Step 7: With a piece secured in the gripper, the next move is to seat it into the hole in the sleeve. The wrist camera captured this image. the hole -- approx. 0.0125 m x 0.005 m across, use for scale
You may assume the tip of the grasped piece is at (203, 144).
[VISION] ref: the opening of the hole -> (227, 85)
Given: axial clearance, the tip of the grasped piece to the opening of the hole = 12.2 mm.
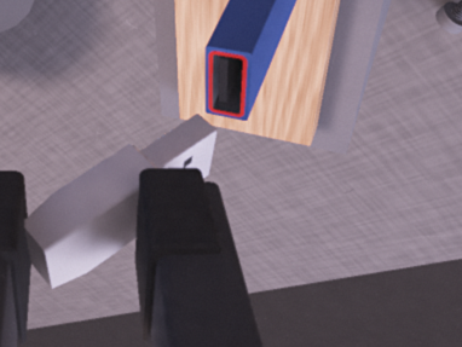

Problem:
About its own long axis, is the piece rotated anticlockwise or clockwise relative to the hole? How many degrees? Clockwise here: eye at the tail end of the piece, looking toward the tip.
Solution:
8 deg clockwise
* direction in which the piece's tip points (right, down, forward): [0.80, -0.53, 0.28]
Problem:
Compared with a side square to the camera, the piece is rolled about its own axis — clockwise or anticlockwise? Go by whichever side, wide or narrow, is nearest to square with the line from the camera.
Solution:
anticlockwise
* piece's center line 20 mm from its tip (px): (104, 211)
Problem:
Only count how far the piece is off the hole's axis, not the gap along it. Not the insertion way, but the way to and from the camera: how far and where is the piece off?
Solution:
1.7 mm too far from the camera
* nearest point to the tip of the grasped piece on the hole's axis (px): (203, 136)
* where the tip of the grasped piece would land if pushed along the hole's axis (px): (226, 93)
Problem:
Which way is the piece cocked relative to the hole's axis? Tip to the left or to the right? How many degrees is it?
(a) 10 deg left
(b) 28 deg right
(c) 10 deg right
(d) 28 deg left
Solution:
b
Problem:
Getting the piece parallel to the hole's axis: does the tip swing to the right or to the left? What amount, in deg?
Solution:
28 deg left
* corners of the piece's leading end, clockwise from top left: (197, 111), (218, 129), (209, 174), (190, 157)
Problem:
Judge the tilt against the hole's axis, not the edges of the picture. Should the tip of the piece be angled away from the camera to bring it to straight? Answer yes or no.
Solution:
yes
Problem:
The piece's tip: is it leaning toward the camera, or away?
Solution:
toward
